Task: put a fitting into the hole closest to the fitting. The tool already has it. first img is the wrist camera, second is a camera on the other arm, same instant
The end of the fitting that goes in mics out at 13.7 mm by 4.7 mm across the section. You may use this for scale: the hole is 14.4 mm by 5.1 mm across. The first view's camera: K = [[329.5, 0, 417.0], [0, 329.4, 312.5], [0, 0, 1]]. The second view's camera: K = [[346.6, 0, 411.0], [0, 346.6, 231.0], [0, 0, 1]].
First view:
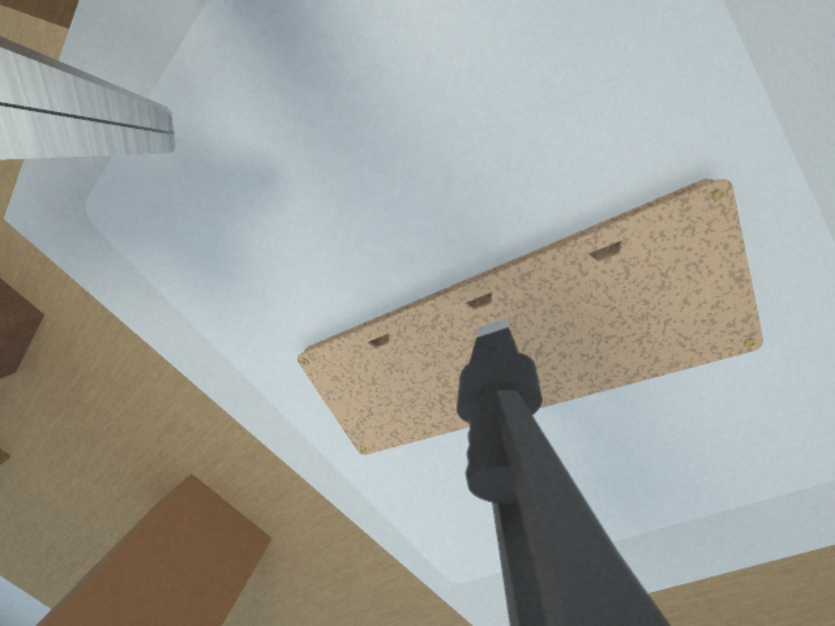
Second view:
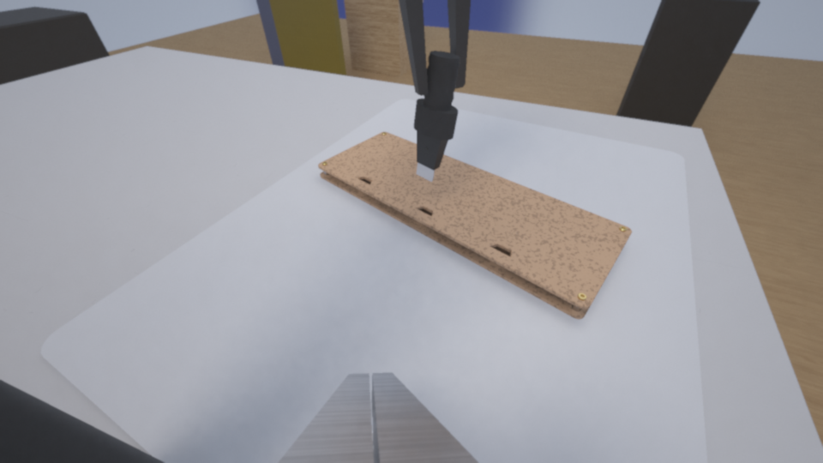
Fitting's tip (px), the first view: (494, 326)
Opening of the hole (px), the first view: (480, 302)
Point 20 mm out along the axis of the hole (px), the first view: (480, 317)
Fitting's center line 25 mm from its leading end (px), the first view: (495, 361)
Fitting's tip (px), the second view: (426, 177)
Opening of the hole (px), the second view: (425, 210)
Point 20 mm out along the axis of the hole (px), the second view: (426, 186)
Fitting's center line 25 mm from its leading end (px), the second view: (431, 142)
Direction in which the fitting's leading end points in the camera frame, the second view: [-0.11, 0.77, 0.63]
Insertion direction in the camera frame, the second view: [0.01, 0.75, 0.66]
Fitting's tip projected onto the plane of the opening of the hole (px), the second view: (425, 204)
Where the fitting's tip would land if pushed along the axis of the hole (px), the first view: (492, 308)
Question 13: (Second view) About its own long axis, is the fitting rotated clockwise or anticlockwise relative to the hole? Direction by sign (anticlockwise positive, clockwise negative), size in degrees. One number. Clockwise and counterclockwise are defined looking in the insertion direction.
0
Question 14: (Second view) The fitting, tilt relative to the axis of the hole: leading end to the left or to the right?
Left
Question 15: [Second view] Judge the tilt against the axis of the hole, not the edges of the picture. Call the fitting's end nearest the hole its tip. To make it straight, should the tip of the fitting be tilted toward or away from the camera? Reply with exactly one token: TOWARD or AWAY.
AWAY
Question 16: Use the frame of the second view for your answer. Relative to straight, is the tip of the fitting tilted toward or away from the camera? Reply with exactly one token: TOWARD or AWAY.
TOWARD
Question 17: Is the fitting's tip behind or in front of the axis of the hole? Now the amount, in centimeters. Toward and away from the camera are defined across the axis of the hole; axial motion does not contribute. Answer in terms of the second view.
0.69 cm behind
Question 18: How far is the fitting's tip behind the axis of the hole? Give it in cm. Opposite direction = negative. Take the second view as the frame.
0.69
